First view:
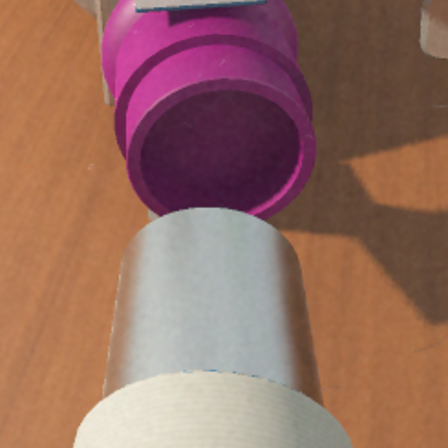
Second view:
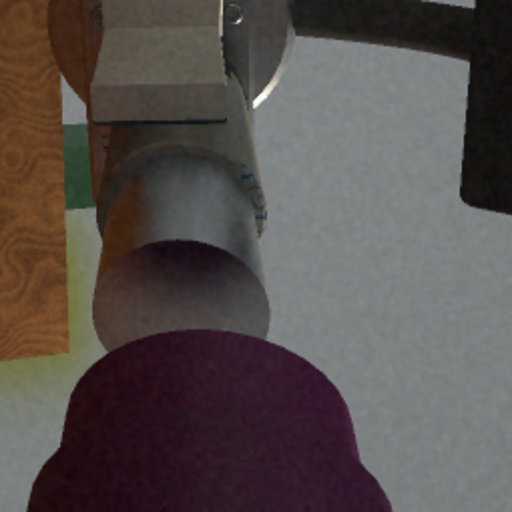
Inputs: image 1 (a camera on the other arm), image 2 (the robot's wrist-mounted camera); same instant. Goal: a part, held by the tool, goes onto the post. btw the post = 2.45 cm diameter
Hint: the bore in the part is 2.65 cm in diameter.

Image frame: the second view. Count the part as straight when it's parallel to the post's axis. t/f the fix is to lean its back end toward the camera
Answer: true

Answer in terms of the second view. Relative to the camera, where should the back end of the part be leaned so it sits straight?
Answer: Toward the camera

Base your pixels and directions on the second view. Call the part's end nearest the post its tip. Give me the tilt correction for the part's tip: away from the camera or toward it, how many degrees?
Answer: Away from the camera, 6°

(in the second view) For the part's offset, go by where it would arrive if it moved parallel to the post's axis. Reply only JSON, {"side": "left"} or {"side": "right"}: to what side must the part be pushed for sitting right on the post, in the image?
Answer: {"side": "left"}

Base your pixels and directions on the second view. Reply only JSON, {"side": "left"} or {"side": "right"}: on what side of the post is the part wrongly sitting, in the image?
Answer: {"side": "right"}

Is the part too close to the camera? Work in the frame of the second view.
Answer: Yes.

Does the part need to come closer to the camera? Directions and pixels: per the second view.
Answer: No.
